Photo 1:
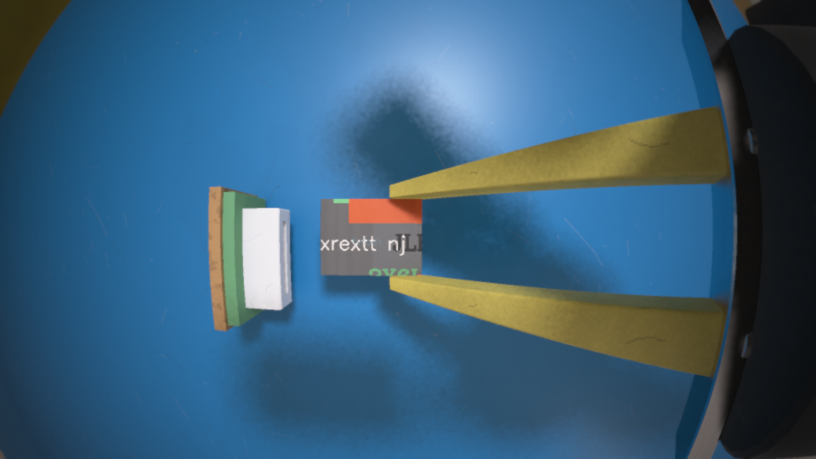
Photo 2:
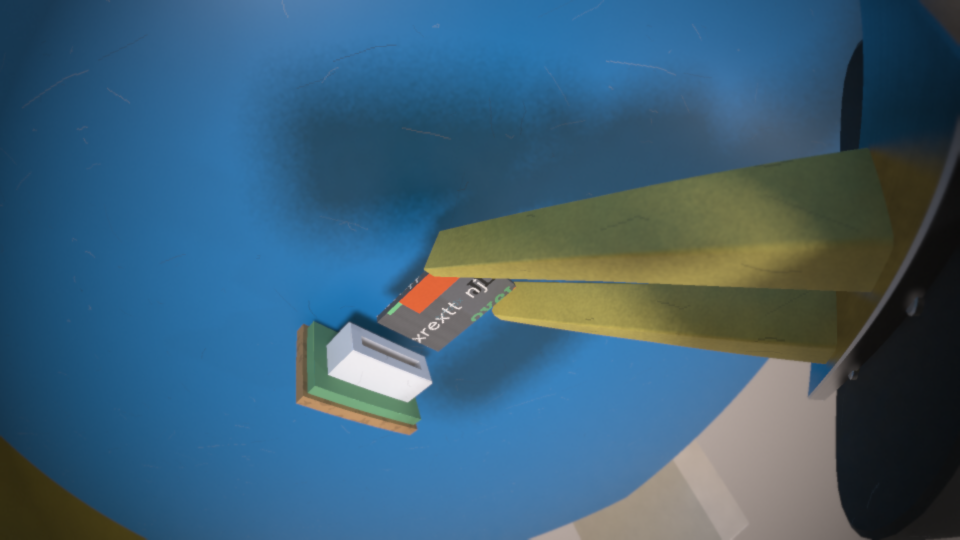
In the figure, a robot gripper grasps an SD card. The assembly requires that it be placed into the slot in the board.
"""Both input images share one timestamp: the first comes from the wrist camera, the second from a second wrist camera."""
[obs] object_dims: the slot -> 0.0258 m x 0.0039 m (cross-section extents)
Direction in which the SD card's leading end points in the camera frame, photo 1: [-1.00, 0.00, -0.04]
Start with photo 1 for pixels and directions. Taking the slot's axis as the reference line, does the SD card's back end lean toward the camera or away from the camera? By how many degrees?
Toward, 1 degree
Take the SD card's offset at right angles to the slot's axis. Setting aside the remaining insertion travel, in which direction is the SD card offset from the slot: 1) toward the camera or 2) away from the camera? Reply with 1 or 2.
1
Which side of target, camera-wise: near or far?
Near.
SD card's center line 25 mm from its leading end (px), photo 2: (470, 281)
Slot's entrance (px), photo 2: (392, 354)
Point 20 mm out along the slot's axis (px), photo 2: (433, 317)
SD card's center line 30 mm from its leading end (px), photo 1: (415, 237)
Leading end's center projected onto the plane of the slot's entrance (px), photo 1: (277, 236)
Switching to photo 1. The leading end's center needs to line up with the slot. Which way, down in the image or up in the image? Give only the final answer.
Down
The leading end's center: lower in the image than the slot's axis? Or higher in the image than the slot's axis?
Higher
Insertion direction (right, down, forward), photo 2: [-0.72, 0.66, 0.22]
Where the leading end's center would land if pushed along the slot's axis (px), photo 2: (377, 363)
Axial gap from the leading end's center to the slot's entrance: 1.5 cm
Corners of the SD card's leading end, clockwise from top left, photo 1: (320, 198), (322, 199), (322, 273), (320, 274)
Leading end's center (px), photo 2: (408, 335)
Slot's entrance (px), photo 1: (285, 258)
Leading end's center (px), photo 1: (321, 236)
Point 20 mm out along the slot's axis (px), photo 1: (340, 258)
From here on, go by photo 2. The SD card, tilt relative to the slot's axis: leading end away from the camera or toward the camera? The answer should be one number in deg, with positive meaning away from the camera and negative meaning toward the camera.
1
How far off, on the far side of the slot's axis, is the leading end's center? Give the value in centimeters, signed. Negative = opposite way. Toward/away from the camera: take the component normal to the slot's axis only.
-1.1
